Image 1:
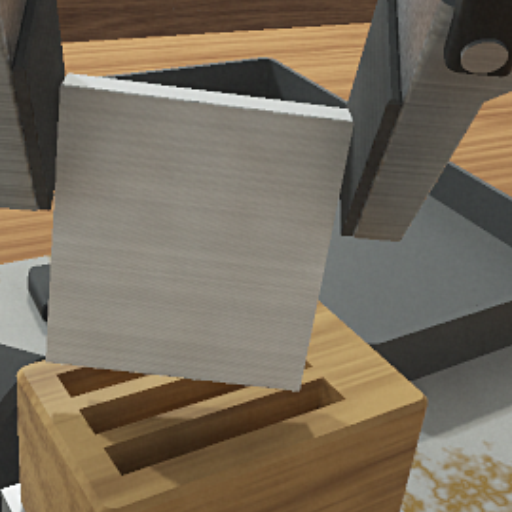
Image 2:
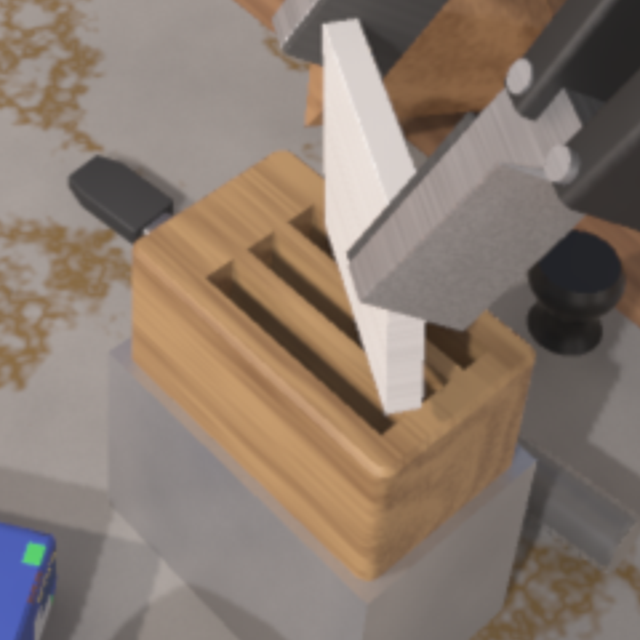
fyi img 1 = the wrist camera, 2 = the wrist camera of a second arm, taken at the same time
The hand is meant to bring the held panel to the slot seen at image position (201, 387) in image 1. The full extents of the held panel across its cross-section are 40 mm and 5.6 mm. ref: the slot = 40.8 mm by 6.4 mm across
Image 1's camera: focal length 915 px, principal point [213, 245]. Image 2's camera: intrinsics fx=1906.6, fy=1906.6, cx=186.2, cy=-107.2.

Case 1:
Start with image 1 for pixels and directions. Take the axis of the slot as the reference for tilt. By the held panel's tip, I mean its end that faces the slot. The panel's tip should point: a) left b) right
b
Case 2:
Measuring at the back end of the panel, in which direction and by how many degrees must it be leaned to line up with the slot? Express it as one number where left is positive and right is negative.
+2.3°
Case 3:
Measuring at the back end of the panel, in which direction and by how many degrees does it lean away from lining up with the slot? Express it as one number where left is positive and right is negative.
-2.3°
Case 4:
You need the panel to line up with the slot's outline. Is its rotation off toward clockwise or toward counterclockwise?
It's off toward clockwise.
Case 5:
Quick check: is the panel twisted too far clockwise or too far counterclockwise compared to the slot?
clockwise
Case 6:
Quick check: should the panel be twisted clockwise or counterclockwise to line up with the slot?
counterclockwise
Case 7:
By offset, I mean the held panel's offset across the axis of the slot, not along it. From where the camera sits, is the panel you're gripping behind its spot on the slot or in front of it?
In front
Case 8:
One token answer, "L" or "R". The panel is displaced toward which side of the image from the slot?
L
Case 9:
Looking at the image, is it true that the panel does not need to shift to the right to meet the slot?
No
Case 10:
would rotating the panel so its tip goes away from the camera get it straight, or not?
yes
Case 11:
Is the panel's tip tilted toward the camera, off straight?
Yes.
